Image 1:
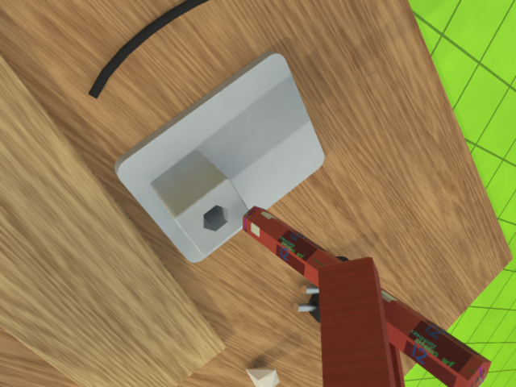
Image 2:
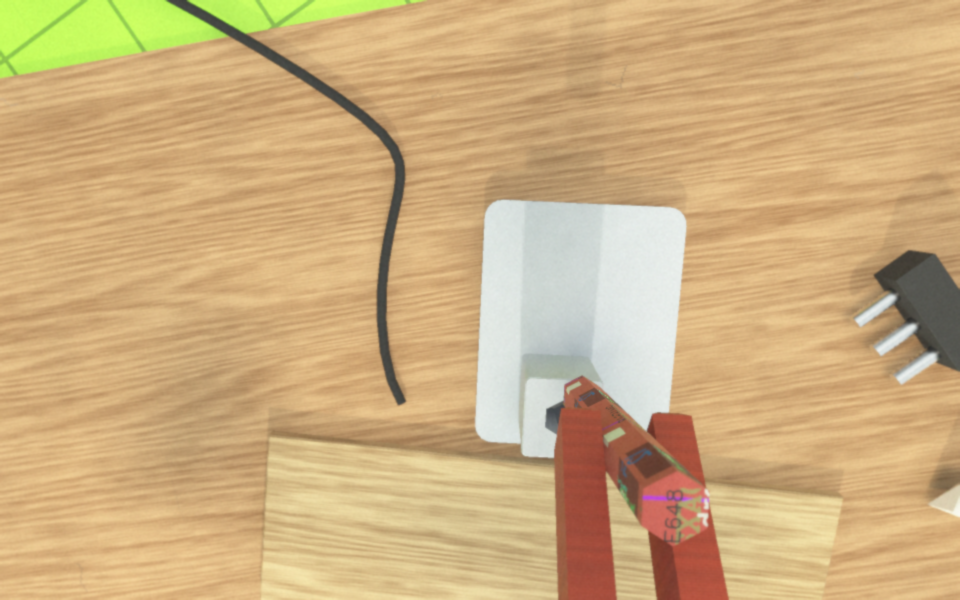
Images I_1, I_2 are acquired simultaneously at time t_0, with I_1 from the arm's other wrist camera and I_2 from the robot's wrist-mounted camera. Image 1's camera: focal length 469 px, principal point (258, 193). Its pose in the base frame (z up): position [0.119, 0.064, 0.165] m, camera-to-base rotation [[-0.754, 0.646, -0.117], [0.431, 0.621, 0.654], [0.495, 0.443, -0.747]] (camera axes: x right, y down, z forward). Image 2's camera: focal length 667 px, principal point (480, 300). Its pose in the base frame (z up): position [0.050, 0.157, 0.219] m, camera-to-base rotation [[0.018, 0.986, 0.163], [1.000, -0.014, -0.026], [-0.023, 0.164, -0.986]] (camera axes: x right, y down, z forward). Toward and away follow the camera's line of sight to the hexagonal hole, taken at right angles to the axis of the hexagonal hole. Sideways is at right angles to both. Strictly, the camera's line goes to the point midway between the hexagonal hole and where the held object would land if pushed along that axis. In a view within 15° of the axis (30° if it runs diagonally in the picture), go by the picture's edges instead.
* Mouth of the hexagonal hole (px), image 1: (215, 218)
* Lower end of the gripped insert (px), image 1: (253, 219)
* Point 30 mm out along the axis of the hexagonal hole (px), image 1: (256, 263)
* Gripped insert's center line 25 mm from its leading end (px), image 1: (299, 251)
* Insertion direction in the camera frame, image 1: [-0.50, -0.44, 0.75]
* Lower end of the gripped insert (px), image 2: (581, 395)
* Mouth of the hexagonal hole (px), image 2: (562, 419)
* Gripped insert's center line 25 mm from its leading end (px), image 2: (597, 414)
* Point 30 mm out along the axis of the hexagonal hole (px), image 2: (574, 460)
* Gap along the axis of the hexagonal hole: 9.0 mm
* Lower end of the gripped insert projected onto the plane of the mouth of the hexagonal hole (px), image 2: (577, 385)
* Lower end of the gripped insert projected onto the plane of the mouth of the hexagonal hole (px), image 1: (241, 207)
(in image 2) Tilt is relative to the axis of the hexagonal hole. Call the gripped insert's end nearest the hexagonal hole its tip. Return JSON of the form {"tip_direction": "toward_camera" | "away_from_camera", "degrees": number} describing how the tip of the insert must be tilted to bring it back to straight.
{"tip_direction": "toward_camera", "degrees": 6}
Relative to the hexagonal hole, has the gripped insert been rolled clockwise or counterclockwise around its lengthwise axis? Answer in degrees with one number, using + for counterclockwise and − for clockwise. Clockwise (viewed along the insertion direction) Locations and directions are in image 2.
0
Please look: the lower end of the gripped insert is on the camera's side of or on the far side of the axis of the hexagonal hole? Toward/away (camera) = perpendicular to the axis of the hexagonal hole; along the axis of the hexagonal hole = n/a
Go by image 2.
Camera's side
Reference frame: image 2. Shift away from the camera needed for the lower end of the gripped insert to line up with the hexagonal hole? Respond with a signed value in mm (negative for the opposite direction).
8.2
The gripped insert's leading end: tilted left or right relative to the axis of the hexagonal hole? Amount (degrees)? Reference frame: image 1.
Left, 7°
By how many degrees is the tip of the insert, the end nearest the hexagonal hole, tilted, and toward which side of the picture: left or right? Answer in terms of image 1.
7° to the left
